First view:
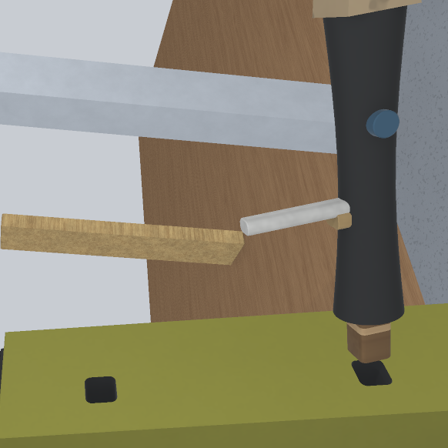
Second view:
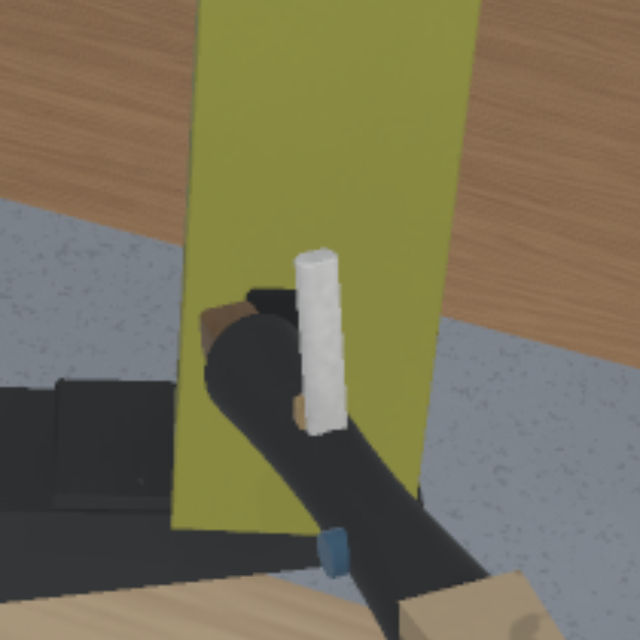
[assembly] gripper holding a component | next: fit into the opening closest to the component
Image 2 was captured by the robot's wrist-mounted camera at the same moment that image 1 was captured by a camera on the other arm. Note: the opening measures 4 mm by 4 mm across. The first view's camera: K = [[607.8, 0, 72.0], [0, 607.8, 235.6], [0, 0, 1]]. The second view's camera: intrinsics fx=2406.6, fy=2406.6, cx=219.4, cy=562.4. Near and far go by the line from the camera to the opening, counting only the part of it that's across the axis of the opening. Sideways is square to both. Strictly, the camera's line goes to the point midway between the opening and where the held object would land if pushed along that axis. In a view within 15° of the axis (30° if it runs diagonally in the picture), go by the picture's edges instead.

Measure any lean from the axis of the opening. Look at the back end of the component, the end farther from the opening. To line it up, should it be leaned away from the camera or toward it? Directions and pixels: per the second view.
Away
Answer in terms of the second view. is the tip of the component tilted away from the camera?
yes
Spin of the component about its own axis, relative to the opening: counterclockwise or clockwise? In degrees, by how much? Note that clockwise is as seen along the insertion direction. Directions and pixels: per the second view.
counterclockwise, 7°
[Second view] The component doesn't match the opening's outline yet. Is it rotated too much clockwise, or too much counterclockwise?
It's rotated too much counterclockwise.
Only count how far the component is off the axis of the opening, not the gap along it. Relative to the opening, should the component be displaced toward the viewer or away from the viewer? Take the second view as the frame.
Away from the viewer
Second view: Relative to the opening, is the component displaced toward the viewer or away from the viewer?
Toward the viewer
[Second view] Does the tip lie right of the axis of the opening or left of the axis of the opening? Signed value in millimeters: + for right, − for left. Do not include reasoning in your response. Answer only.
-3.1
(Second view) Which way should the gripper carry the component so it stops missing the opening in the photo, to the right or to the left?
It should carry it to the right.
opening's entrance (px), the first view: [371, 372]
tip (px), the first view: [368, 353]
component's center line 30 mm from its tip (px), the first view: [365, 86]
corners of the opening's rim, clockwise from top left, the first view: [349, 360], [380, 358], [394, 384], [361, 386]
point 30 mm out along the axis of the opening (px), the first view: [447, 170]
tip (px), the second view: [226, 328]
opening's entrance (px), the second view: [274, 314]
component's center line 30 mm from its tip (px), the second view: [408, 570]
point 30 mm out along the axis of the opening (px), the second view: [281, 592]
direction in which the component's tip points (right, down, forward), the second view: [-0.32, -0.50, 0.80]
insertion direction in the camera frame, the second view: [0.00, -0.61, 0.80]
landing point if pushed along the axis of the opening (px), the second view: [226, 264]
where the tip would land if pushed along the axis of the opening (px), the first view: [353, 396]
